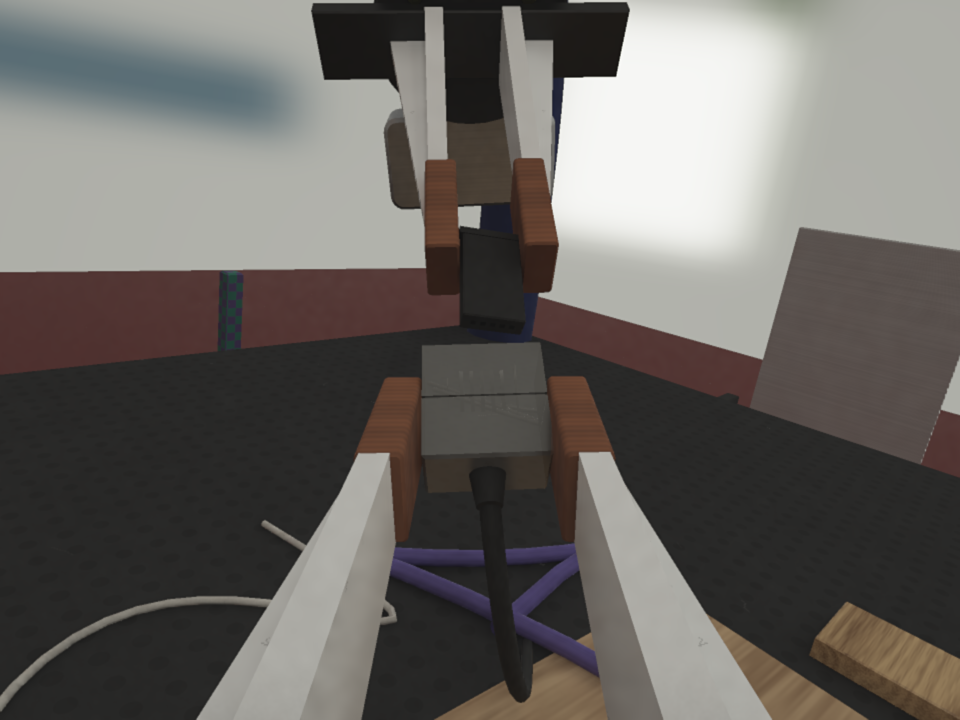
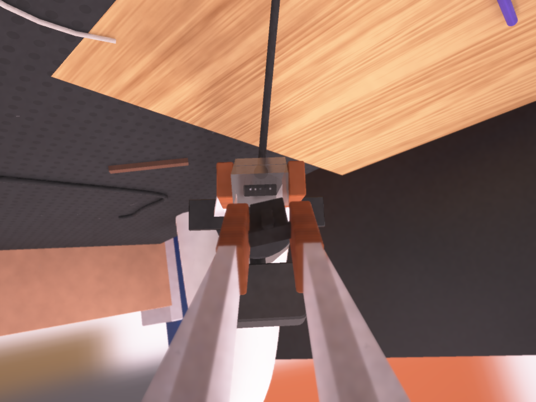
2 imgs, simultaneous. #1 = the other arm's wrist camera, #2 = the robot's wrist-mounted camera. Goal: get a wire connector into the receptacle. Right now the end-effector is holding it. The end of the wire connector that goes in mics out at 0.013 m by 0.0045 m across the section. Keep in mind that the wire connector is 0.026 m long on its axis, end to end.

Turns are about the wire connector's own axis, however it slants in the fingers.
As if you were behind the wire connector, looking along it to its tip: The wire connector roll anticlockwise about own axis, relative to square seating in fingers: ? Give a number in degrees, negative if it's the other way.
11
